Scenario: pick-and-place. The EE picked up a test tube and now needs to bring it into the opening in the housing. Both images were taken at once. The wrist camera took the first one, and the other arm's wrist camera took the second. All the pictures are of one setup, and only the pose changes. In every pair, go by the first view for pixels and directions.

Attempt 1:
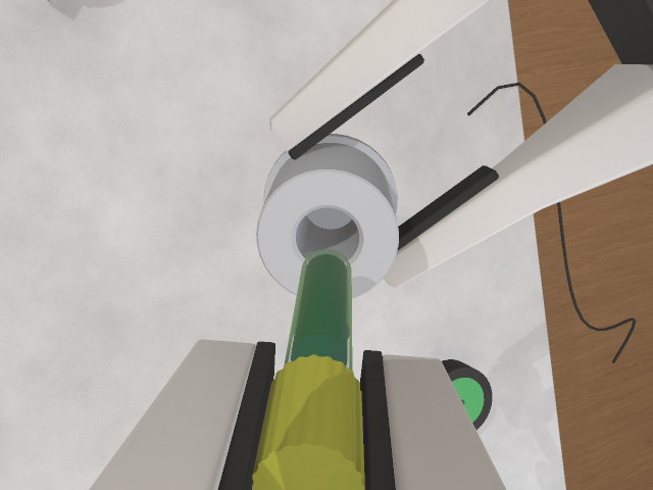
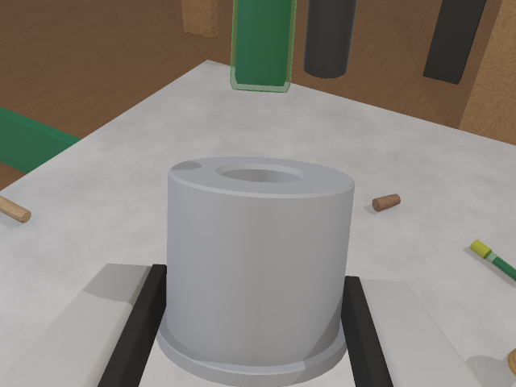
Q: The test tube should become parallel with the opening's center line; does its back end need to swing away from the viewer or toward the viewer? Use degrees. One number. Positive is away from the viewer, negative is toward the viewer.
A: 0

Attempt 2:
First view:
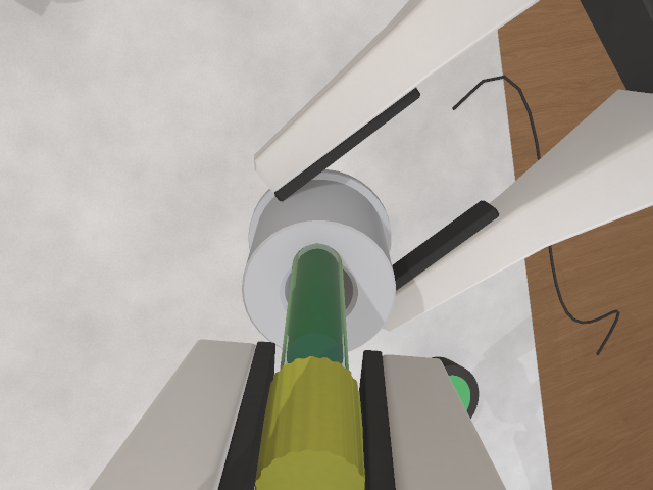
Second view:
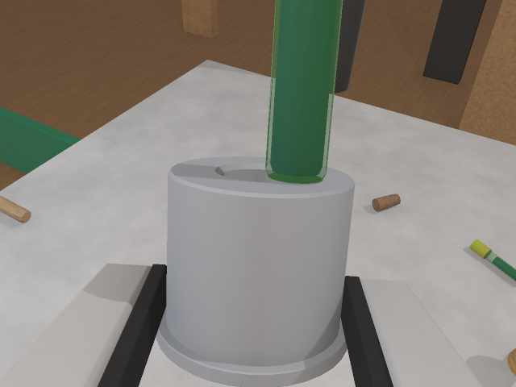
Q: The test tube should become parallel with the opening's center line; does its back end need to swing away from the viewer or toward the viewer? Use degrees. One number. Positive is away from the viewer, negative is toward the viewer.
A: 0

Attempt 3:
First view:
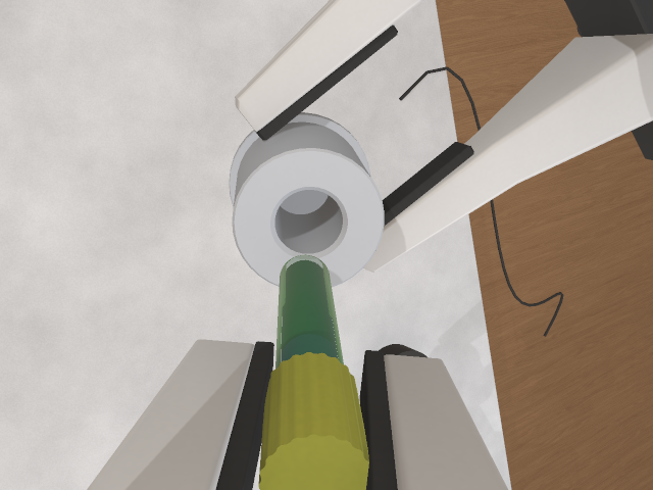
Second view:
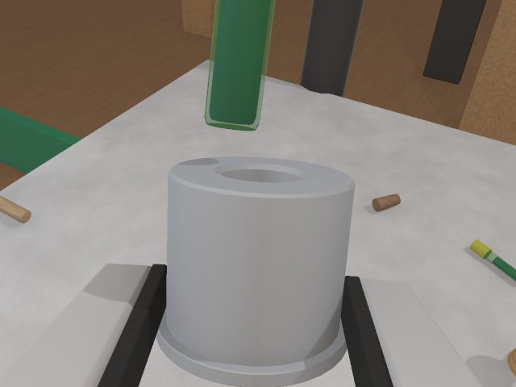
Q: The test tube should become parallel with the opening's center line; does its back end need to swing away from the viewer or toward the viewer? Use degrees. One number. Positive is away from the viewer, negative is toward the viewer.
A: 3
